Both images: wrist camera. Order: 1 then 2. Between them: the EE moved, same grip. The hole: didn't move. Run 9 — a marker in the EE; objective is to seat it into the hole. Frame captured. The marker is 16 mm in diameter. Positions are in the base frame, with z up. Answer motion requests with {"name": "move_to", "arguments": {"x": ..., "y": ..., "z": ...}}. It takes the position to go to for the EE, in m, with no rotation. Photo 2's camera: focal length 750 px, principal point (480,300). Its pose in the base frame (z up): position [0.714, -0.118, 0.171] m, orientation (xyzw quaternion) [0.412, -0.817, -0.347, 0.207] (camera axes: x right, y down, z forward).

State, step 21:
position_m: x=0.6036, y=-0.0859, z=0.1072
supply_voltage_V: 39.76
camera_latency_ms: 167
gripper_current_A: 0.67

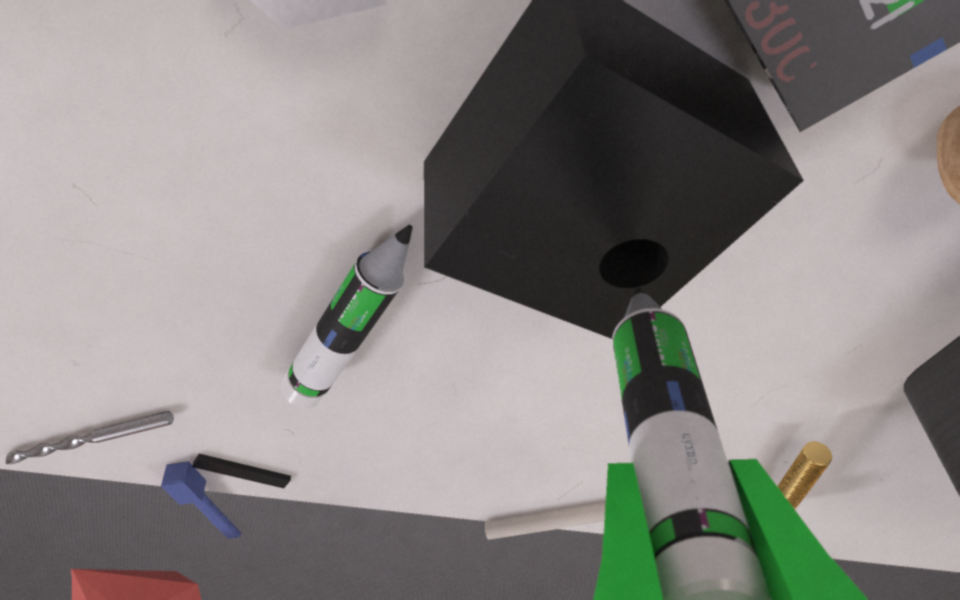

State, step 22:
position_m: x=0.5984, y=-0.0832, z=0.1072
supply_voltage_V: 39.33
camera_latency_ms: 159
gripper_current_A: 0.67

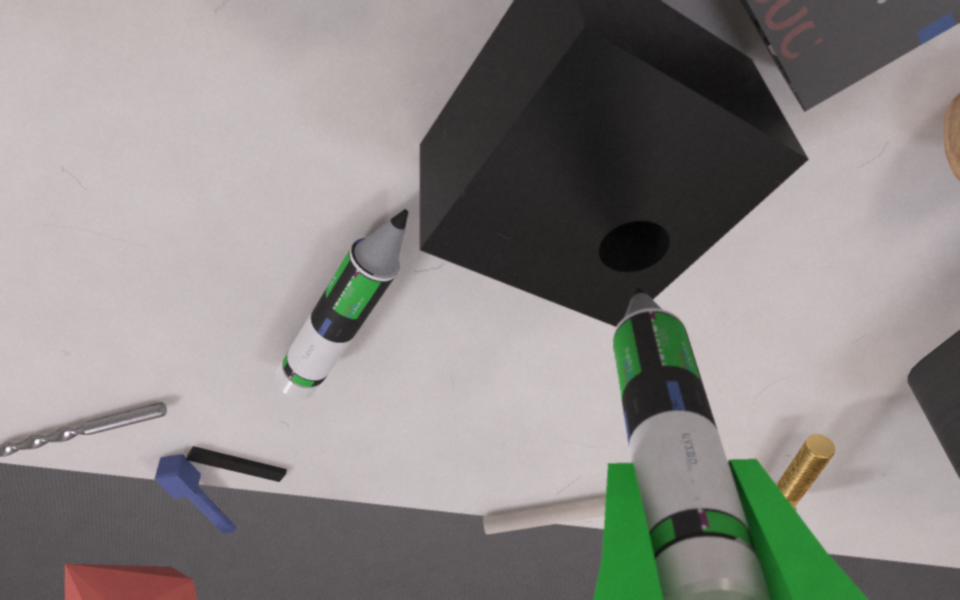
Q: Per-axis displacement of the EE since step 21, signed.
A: x=-0.0052, y=0.0027, z=0.0000
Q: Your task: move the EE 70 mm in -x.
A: {"name": "move_to", "arguments": {"x": 0.5284, "y": -0.0832, "z": 0.1072}}
